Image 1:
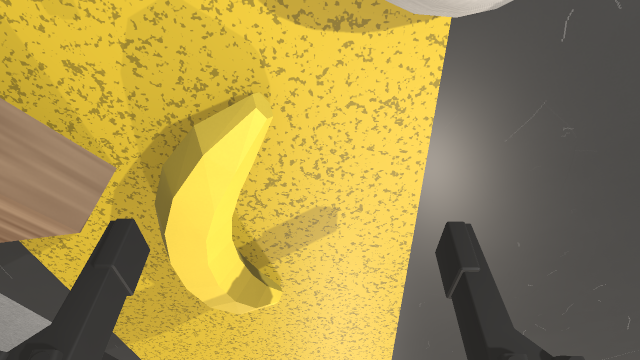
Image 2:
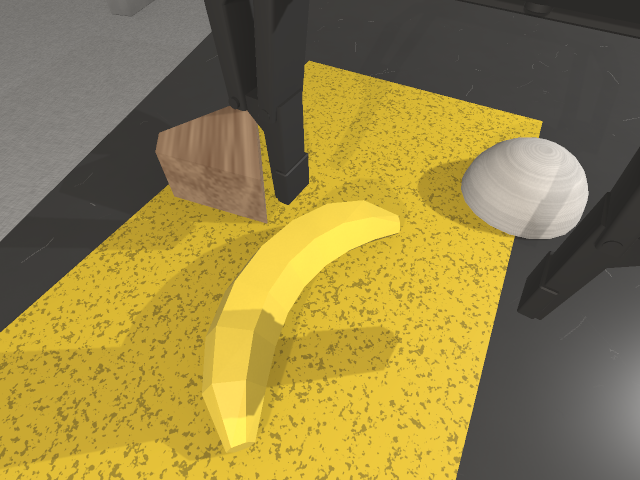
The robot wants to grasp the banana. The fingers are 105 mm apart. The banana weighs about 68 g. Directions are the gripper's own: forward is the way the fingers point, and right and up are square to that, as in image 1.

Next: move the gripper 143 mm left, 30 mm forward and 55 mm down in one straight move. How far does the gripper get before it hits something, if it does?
About 16 mm
